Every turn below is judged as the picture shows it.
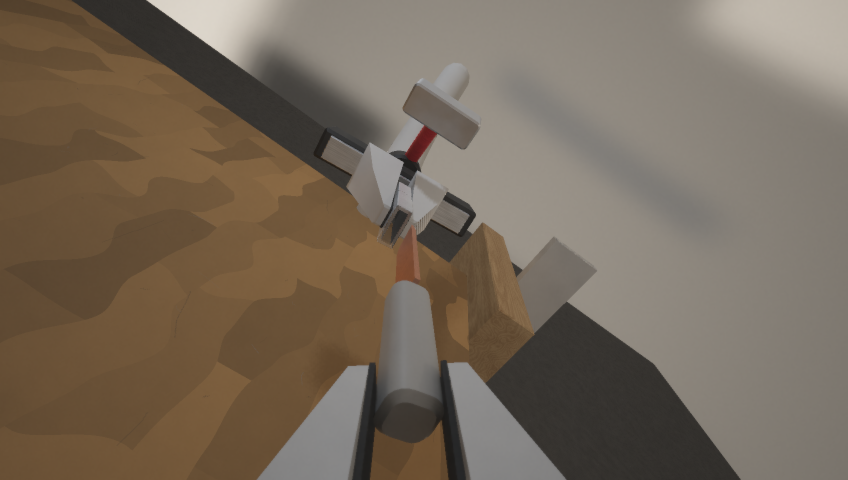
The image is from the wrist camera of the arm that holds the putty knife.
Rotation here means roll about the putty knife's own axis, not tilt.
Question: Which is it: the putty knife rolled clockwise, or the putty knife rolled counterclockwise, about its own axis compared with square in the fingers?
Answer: Clockwise
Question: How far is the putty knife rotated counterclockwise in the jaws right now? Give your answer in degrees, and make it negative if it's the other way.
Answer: -27
